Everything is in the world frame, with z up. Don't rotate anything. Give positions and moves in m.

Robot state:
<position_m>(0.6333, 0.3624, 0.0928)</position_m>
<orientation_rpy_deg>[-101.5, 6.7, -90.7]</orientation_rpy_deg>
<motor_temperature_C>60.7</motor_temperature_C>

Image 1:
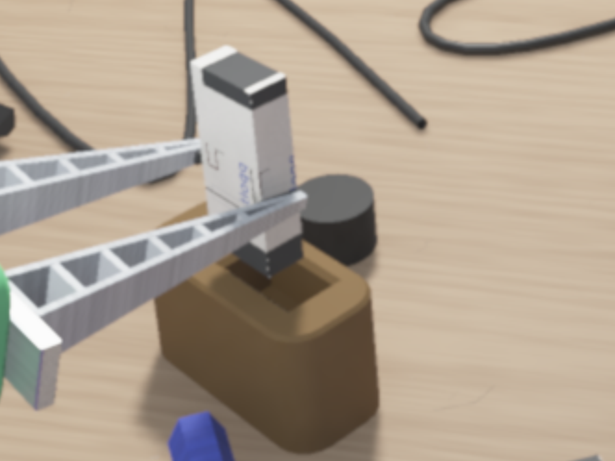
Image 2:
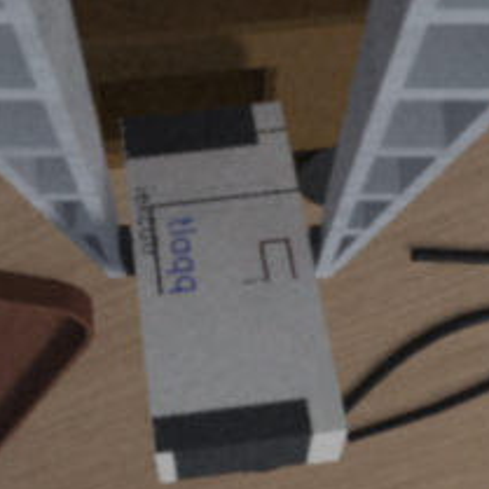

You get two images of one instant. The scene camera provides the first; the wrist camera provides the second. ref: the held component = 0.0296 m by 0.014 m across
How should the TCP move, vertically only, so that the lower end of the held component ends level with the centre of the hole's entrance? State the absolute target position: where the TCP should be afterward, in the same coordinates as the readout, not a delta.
(0.6333, 0.3624, 0.0834)
